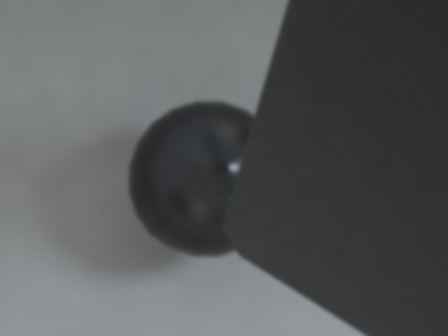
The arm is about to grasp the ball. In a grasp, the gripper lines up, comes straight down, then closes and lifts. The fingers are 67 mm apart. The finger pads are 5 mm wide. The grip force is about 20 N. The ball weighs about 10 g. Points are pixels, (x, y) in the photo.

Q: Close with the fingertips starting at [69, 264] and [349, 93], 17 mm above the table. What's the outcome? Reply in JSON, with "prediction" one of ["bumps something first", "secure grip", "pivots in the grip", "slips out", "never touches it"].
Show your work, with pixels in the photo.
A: Way in: clear.
The fingers overlap it by 15 mm from their tips.
Width at the pads: 31 mm
Once gripped, the pads press on it about 5° from head-on.
Weight: about 10 g
Center of mass: [206, 179], 0 mm horizontally from the middle of where it's gripped
The pads can hold that.
Answer: {"prediction": "secure grip"}
